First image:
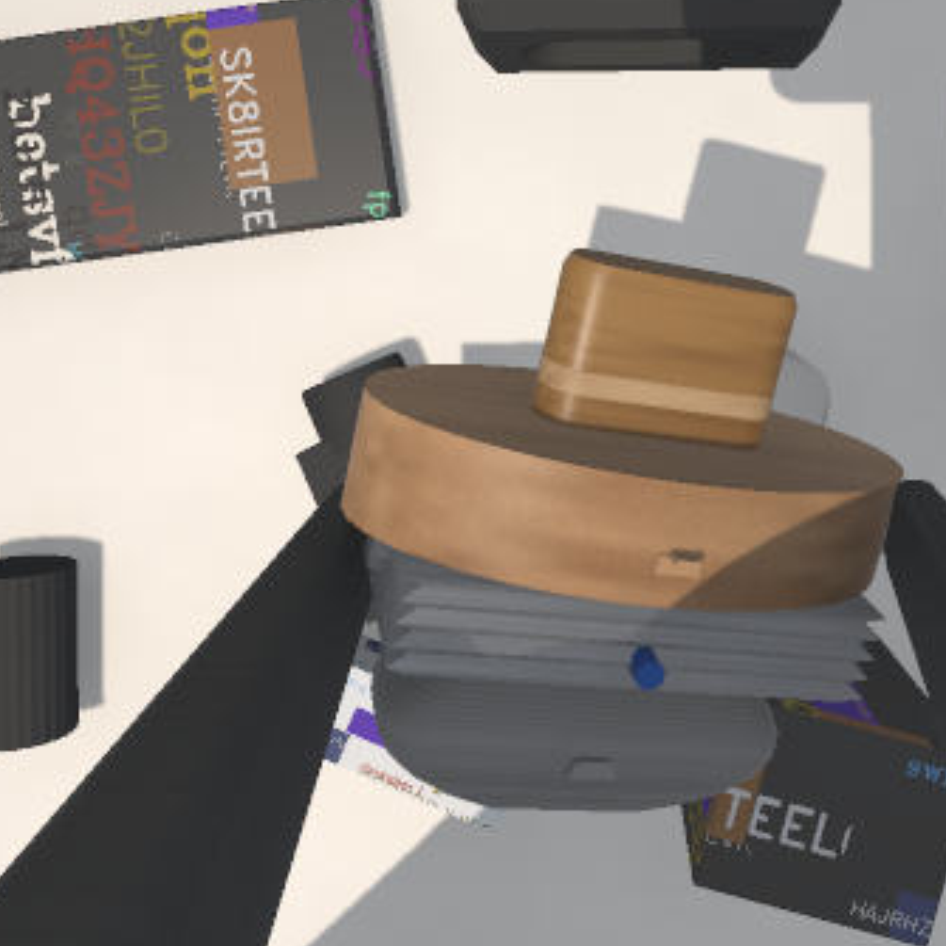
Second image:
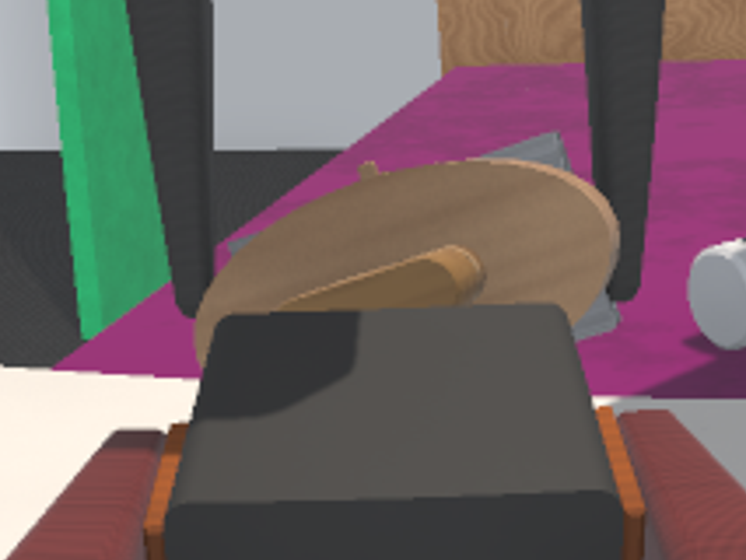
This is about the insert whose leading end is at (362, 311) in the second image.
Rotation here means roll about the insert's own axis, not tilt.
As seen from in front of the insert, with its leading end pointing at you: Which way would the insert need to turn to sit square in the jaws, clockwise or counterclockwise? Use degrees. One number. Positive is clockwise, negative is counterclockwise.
17
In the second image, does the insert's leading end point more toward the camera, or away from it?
toward
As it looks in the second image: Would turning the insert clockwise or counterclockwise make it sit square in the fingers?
clockwise
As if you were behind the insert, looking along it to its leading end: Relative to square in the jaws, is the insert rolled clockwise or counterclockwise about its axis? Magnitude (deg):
clockwise, 17 degrees
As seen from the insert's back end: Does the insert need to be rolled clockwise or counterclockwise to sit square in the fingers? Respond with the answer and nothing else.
counterclockwise
